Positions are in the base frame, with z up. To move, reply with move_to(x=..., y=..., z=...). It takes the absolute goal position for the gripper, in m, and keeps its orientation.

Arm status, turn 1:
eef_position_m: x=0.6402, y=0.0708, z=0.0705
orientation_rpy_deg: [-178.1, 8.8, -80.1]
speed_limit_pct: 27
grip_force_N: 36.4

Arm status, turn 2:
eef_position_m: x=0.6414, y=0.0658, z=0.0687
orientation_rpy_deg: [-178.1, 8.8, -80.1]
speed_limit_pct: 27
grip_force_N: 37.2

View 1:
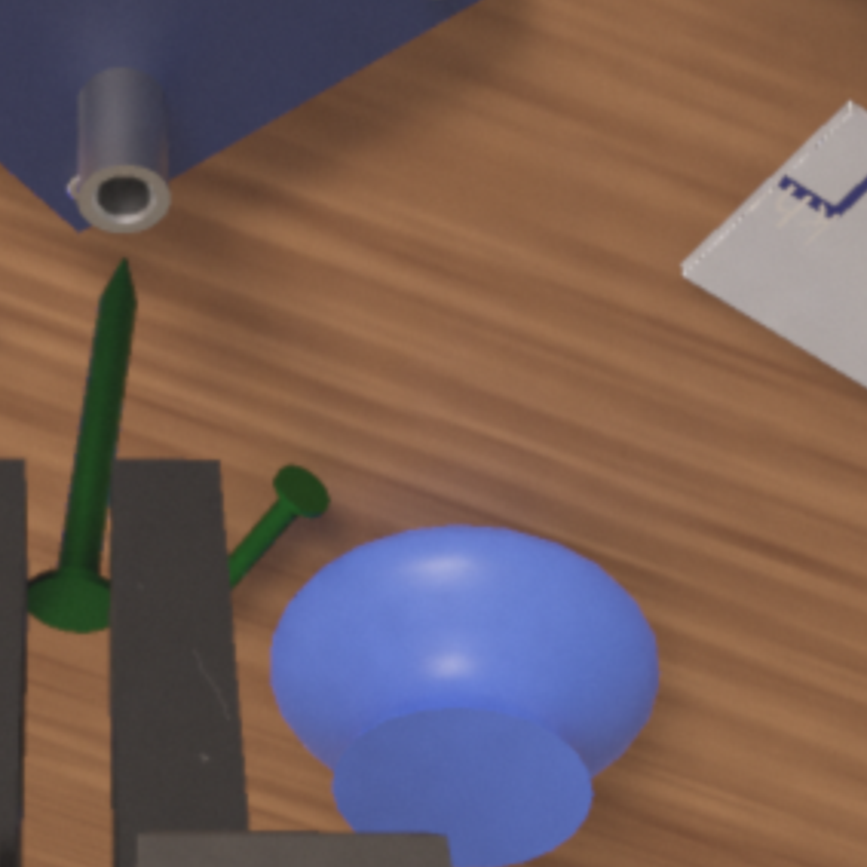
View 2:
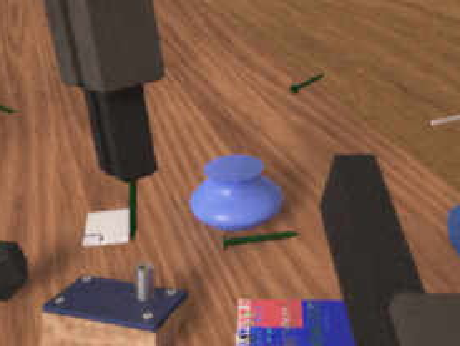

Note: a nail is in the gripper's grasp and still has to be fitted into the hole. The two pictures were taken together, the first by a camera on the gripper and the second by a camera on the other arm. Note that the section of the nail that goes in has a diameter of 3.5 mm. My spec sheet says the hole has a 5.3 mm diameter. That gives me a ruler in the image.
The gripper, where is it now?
x=0.6414, y=0.0658, z=0.0687
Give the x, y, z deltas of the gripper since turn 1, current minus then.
x=0.0012, y=-0.0050, z=-0.0018
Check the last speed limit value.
27%
